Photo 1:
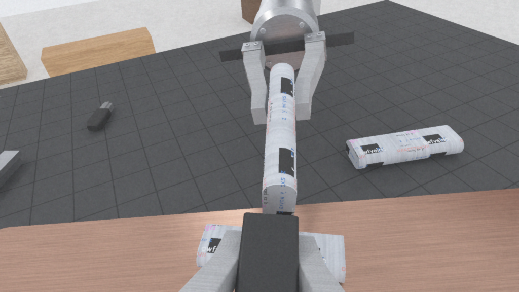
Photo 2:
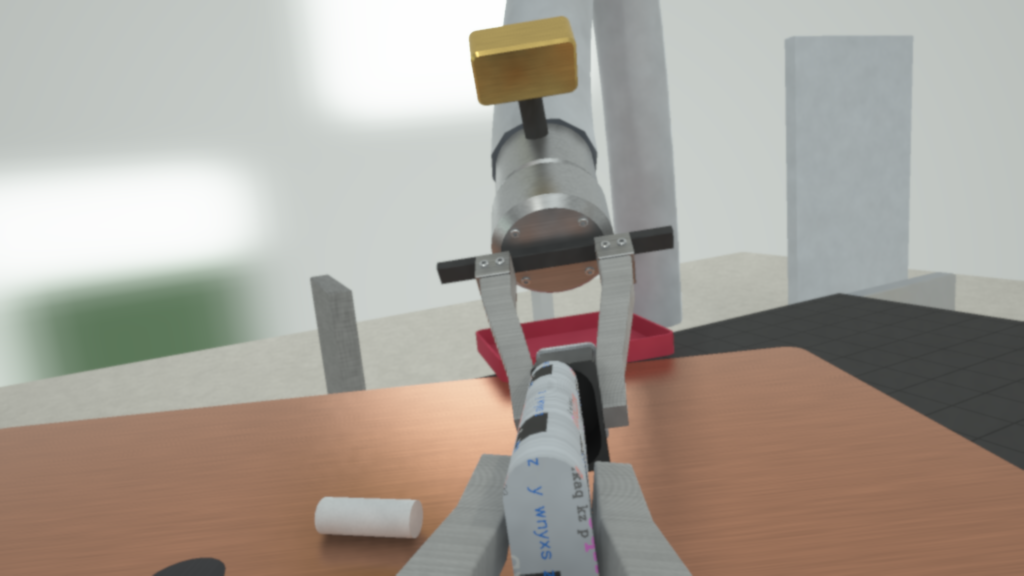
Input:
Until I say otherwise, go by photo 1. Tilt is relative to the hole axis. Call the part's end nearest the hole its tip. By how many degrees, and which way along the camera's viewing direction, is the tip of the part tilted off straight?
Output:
4° toward the camera
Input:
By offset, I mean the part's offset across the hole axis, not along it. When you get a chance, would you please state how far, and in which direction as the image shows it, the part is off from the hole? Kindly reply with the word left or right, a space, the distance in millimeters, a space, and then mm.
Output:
right 3.6 mm
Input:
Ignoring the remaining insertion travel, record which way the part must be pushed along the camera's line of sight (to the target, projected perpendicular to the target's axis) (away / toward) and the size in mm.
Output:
Away, 7.2 mm
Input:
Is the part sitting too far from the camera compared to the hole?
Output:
No
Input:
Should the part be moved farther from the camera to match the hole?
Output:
Yes
